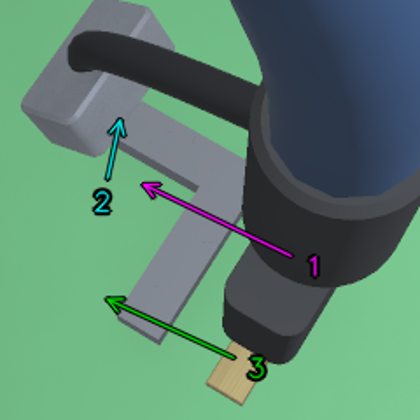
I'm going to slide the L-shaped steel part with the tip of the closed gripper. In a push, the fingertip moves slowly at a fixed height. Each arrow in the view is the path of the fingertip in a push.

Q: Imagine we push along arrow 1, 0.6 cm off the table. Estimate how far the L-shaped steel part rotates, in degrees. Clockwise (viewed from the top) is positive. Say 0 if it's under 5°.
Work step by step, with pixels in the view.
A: The push goes from (291, 256) to (143, 184).
In the view, it goes mostly left.
The center of mass is at (175, 200).
The push's line passes through the center of mass.
Pushing left, through the center of mass, slides it with almost no turn.
Answer: 0
